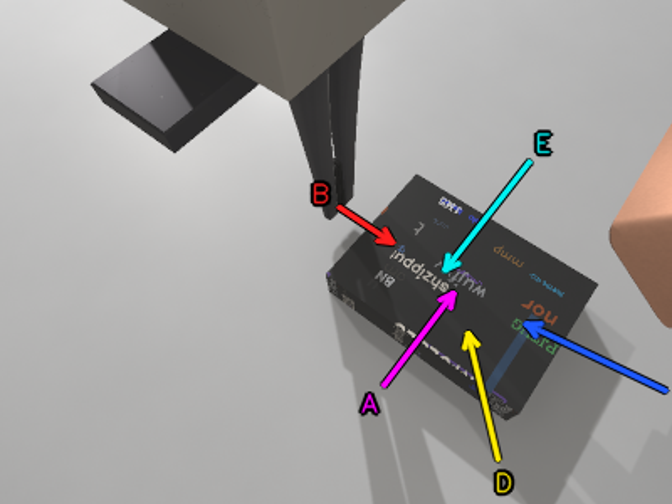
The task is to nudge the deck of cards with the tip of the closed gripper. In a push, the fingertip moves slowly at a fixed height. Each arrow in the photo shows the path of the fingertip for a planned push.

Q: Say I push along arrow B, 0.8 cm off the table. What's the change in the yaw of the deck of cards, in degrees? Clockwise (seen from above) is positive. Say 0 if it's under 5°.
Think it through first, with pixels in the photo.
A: The push goes from (339, 207) to (392, 242).
In the photo, it goes mostly right.
The center of mass is at (457, 288).
The push's line passes through the center of mass.
Pushing right, through the center of mass, slides it with almost no turn.
Answer: 0
